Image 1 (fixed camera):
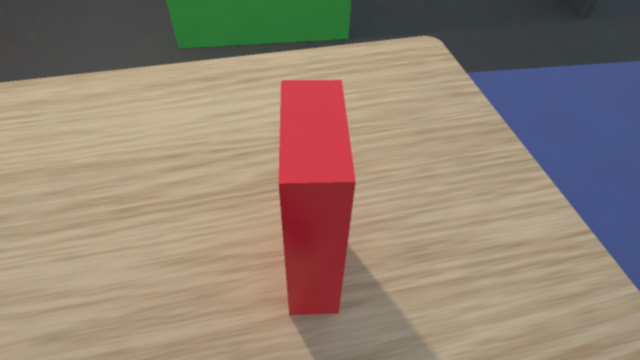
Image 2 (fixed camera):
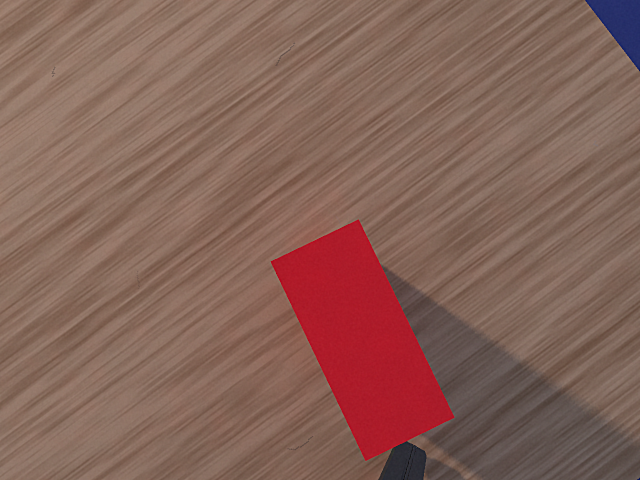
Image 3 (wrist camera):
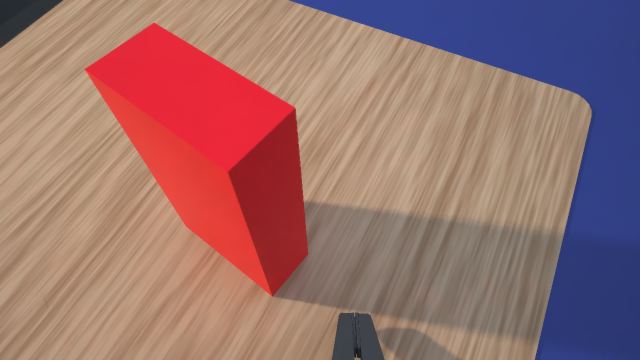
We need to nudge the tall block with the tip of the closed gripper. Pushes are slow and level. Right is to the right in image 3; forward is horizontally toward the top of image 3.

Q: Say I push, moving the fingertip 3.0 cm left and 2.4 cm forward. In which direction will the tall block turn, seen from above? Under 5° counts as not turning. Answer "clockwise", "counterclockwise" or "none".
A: none
